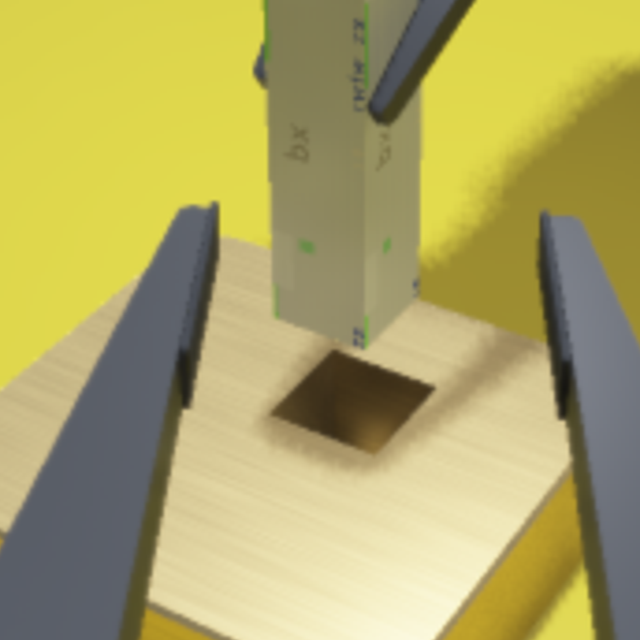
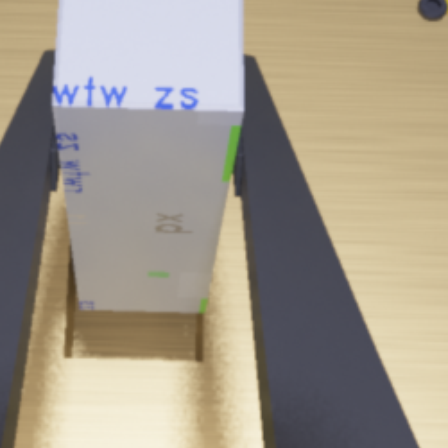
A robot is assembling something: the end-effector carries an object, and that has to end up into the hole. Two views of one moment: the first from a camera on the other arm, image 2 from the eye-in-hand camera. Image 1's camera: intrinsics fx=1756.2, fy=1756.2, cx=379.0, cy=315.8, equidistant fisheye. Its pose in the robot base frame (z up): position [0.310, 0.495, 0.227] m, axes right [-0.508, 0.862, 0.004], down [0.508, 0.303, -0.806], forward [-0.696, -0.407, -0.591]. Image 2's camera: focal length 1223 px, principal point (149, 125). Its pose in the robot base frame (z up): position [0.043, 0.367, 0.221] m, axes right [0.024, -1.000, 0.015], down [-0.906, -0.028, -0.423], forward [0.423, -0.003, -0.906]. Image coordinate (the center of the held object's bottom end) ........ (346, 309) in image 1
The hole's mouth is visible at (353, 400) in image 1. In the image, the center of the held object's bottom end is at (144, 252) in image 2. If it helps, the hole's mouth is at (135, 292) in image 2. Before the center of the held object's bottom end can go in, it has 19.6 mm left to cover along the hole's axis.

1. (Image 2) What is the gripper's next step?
It's lined up and straight, so slide it straight in.
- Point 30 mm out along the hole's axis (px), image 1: (352, 261)
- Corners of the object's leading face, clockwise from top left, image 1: (277, 319), (330, 270), (414, 299), (363, 351)
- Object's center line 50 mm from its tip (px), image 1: (345, 50)
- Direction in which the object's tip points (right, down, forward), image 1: [-0.01, 0.81, 0.59]
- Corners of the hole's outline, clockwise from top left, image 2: (70, 226), (203, 229), (203, 361), (63, 357)
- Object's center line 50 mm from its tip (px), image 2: (148, 104)
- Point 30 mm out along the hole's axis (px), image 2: (136, 228)
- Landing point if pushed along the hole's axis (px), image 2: (142, 292)
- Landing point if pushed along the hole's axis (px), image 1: (347, 398)
